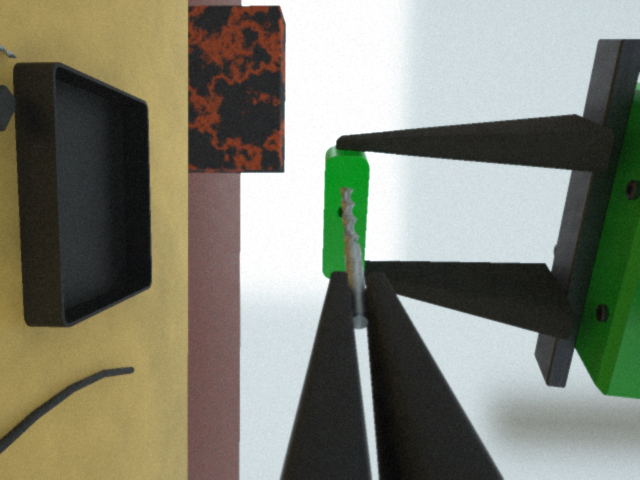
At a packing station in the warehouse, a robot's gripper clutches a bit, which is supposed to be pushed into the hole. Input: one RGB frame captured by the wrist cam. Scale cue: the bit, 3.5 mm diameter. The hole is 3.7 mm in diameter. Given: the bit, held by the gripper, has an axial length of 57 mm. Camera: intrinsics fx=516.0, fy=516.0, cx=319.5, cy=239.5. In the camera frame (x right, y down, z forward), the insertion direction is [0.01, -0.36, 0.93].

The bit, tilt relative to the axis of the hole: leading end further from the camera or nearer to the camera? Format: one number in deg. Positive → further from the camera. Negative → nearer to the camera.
-7
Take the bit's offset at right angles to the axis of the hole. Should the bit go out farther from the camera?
Yes
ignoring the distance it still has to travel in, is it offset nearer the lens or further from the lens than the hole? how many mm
nearer the lens, 9.9 mm
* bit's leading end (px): (346, 189)
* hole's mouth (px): (343, 212)
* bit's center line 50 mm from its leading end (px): (357, 299)
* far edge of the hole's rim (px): (344, 218)
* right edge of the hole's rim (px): (350, 211)
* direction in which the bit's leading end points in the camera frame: [0.01, -0.47, 0.88]
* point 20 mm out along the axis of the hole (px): (346, 237)
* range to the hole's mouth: 15.0 cm
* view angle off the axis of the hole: 18°
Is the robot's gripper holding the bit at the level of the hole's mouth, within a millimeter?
no
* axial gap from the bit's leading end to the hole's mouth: 11.3 mm
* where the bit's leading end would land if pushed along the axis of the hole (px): (345, 178)
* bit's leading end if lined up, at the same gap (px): (345, 225)
